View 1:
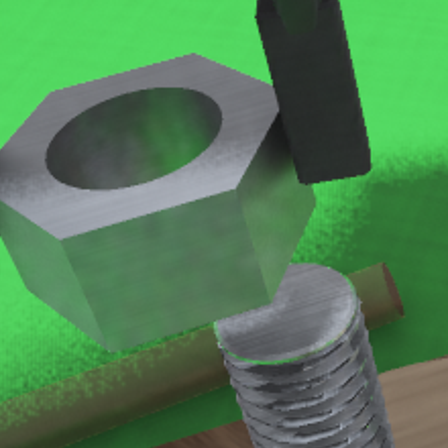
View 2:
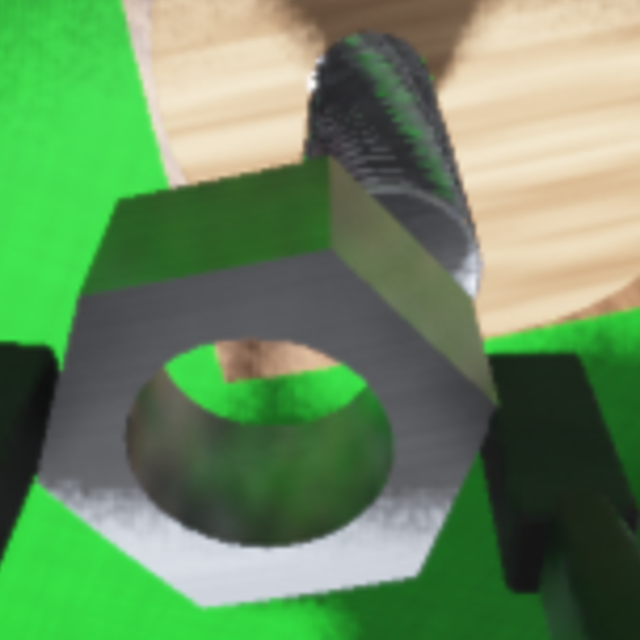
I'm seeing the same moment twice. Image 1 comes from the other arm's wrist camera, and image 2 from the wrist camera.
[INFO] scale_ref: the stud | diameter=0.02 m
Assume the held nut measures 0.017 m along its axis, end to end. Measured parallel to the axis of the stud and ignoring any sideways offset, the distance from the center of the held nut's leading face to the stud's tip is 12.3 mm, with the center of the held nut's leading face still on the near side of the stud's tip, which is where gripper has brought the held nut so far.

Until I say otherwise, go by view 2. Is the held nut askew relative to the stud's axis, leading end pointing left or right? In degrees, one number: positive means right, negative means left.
-0.9
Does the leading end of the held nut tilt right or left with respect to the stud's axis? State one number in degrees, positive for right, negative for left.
-0.9
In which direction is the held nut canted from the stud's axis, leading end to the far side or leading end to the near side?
near side
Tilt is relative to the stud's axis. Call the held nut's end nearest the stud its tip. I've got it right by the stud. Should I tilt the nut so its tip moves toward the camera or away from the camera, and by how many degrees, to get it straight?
Tip away from the camera, 2.7°
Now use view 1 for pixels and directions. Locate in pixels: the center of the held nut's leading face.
(175, 247)
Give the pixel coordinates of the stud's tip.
(284, 306)
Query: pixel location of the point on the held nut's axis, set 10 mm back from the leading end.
(152, 183)
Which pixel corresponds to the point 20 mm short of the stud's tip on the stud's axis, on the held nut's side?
(247, 182)
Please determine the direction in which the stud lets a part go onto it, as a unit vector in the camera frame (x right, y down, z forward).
[0.16, 0.80, 0.58]
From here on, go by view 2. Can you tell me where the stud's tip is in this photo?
(387, 276)
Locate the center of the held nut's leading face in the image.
(268, 335)
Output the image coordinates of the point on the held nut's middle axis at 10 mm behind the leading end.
(263, 399)
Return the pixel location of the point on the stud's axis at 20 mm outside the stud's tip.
(396, 381)
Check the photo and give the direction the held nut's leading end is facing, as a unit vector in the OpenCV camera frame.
[-0.02, -0.32, 0.95]
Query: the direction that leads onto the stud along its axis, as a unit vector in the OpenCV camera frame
[-0.01, -0.28, 0.96]
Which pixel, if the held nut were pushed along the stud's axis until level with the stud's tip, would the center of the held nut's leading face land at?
(276, 275)
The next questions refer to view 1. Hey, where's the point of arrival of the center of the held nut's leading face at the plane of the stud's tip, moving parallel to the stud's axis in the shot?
(202, 320)
